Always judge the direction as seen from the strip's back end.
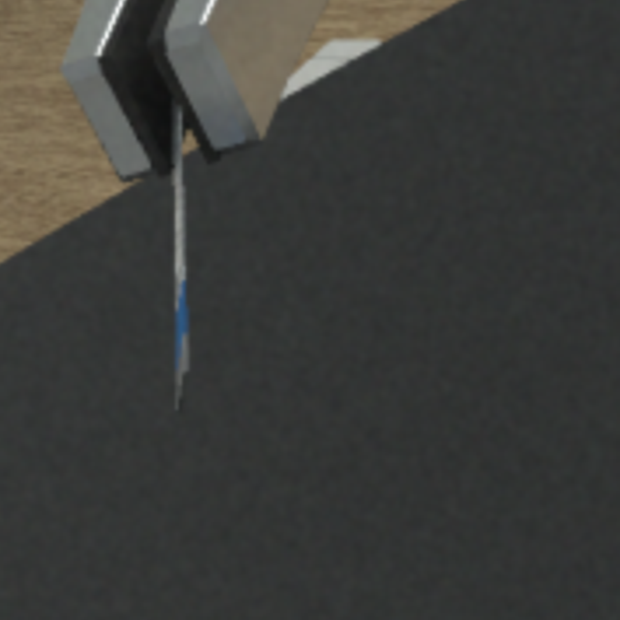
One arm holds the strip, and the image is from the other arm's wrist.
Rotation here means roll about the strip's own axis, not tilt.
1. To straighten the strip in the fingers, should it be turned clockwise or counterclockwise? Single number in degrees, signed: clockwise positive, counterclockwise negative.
30
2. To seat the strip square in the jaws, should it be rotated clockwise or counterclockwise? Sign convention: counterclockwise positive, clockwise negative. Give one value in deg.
-30
